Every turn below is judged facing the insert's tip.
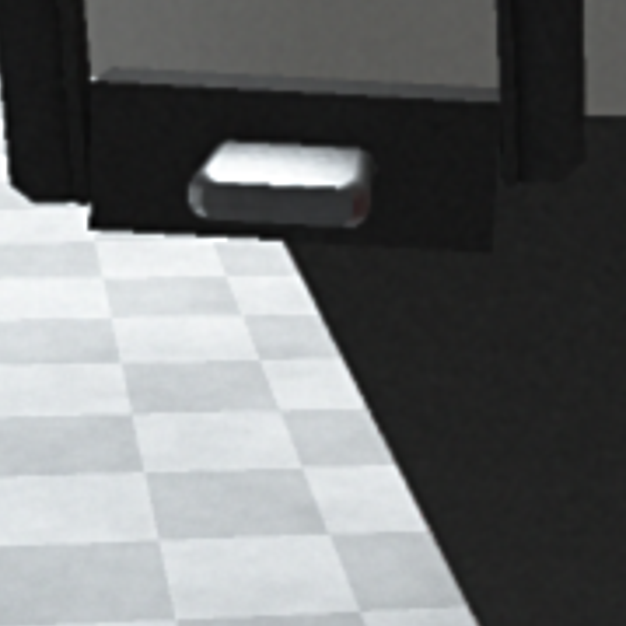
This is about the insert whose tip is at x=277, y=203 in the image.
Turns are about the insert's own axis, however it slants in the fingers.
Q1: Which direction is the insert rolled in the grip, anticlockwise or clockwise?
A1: clockwise
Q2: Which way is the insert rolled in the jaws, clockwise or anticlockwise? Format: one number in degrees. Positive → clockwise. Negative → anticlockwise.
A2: +6
